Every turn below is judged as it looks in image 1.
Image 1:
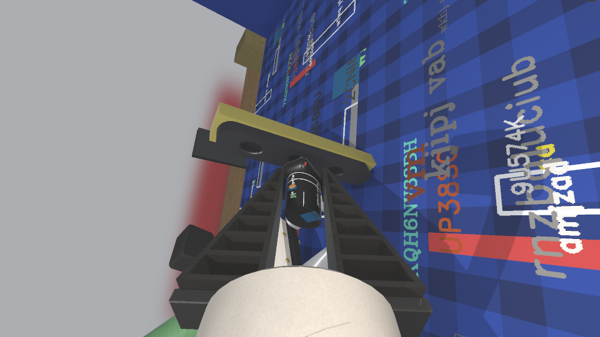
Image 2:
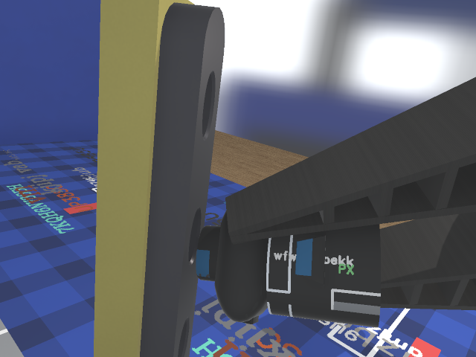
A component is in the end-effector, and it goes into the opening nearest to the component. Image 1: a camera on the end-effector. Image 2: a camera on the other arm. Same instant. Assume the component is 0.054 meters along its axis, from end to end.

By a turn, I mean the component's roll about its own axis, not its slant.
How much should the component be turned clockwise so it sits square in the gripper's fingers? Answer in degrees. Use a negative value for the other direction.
30.7
